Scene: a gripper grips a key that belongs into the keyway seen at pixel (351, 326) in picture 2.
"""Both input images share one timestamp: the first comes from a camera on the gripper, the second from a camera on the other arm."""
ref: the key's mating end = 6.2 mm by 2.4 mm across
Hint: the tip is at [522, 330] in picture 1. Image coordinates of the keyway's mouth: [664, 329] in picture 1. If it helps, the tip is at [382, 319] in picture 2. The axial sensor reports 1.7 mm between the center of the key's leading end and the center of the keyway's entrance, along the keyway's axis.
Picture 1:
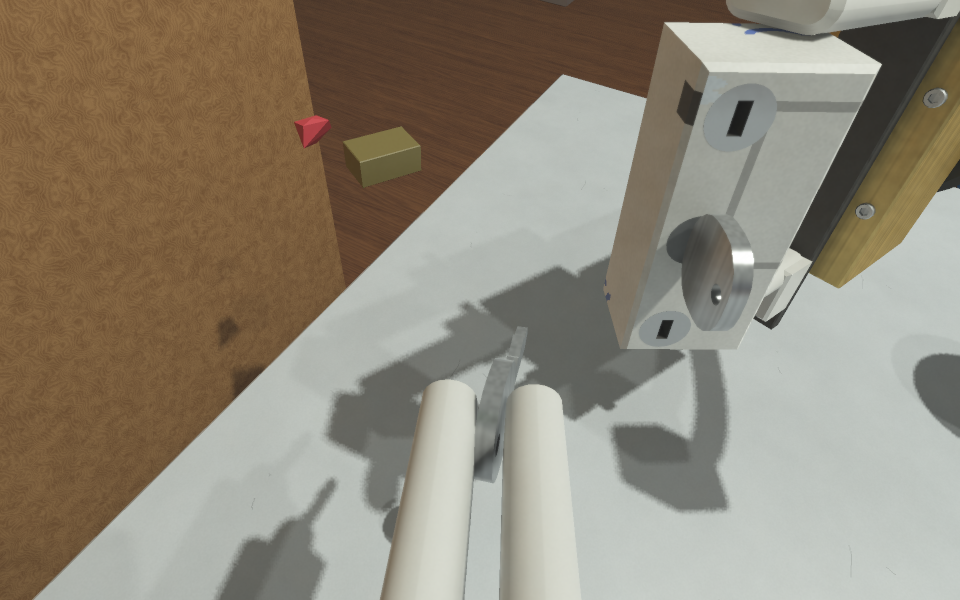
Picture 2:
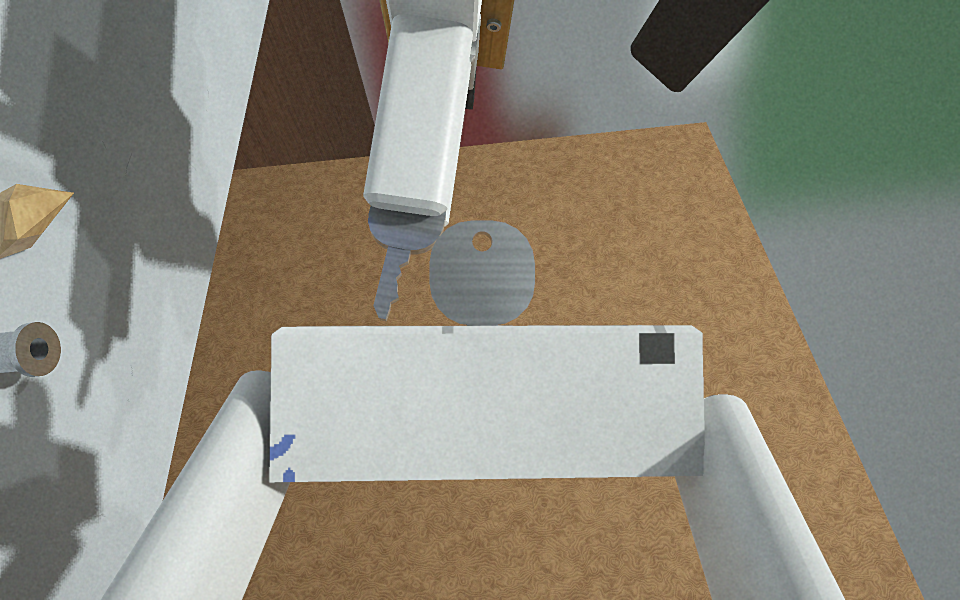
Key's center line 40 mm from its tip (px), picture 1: [483, 457]
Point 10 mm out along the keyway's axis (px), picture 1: [676, 360]
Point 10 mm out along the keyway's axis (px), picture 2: [351, 276]
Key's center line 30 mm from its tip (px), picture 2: [407, 218]
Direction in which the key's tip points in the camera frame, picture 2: [-0.18, 0.94, -0.30]
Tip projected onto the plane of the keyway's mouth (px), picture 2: [382, 326]
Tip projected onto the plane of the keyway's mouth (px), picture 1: [521, 325]
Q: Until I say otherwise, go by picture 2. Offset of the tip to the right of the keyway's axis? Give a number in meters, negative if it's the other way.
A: +0.0069
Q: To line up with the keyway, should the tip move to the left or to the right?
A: Left
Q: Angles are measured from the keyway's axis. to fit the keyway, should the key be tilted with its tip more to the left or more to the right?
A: right
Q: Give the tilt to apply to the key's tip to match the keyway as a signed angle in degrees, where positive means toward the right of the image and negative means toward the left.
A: +13°
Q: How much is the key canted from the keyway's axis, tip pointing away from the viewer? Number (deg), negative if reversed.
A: -13
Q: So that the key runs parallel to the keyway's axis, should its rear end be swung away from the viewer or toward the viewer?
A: Toward
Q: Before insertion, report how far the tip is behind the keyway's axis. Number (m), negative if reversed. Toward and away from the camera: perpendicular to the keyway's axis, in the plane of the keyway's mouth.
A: +0.0337
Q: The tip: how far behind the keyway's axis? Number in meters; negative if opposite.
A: +0.0337
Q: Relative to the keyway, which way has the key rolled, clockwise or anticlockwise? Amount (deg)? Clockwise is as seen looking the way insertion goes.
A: Anticlockwise, 1 degree
